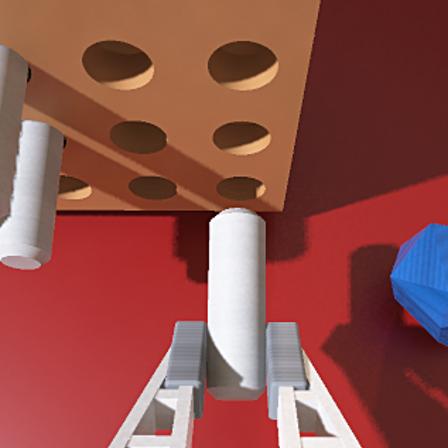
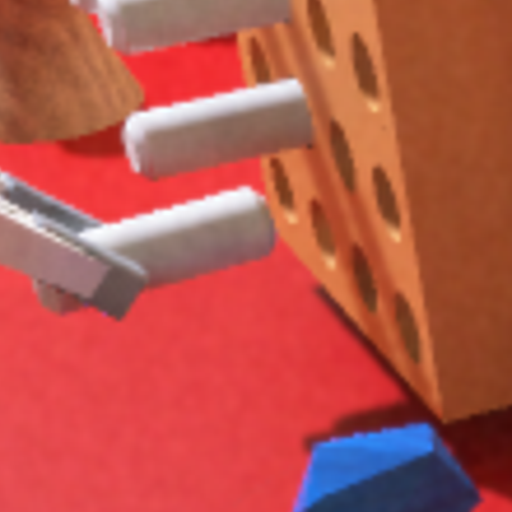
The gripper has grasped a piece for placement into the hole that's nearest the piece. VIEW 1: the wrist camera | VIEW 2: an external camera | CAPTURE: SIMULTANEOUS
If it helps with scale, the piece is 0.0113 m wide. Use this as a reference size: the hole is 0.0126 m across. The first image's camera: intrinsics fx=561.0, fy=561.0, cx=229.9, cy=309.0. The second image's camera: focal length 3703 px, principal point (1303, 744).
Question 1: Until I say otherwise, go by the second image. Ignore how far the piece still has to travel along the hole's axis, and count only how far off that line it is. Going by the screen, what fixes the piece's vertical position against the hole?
Bring it lower

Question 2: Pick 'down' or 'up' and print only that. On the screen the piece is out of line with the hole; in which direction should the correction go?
down

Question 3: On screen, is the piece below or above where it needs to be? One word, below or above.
above

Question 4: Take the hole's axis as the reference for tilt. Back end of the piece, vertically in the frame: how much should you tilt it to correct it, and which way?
2.3°, up

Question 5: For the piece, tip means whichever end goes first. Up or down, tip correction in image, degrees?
Down 2.3°
